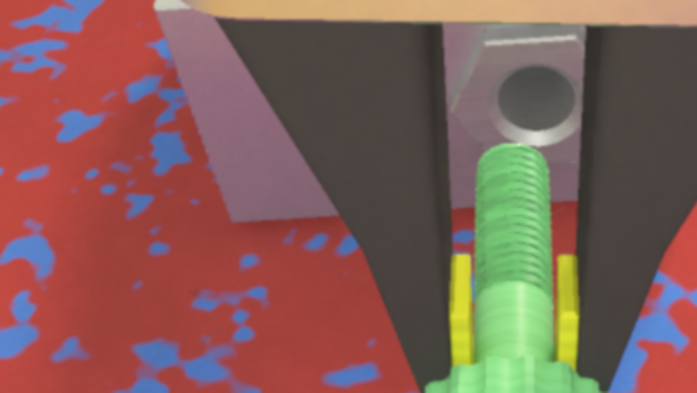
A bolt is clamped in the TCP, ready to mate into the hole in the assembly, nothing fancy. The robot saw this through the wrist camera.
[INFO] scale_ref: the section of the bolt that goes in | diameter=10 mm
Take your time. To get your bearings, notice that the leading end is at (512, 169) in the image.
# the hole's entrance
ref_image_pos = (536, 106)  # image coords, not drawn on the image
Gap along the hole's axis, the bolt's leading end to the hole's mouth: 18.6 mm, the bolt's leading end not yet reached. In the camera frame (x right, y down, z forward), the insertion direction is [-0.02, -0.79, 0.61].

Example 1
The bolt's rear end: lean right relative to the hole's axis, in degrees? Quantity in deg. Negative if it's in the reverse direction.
0
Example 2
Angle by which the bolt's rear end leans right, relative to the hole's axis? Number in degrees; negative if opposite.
0
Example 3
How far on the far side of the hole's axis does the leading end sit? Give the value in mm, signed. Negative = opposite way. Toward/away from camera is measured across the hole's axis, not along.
-3.5
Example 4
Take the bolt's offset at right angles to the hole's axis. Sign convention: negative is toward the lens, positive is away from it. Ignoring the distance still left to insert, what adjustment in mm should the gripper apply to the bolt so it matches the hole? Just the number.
3.5
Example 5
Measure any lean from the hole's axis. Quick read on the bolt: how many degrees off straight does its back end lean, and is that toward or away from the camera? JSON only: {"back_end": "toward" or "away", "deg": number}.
{"back_end": "away", "deg": 2}
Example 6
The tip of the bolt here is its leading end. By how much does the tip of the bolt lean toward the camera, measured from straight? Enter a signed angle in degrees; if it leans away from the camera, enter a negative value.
2°
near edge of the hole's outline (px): (536, 73)
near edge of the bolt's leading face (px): (511, 141)
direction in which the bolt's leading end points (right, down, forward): [-0.03, -0.81, 0.59]
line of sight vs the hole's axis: 37°
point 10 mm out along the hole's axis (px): (537, 149)
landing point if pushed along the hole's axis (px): (512, 85)
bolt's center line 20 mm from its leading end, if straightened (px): (512, 273)
